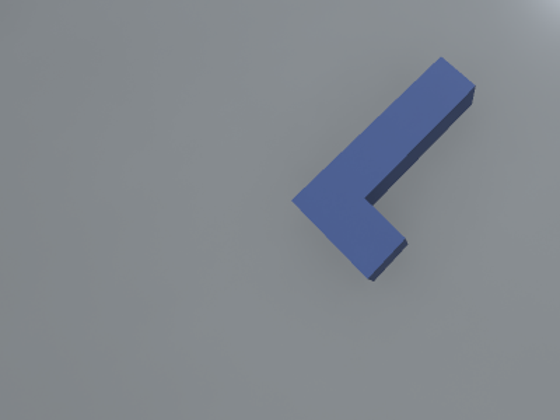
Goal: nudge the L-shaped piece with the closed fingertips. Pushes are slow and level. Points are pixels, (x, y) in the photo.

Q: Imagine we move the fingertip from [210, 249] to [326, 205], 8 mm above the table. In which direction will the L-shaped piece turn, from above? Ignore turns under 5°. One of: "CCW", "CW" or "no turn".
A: no turn
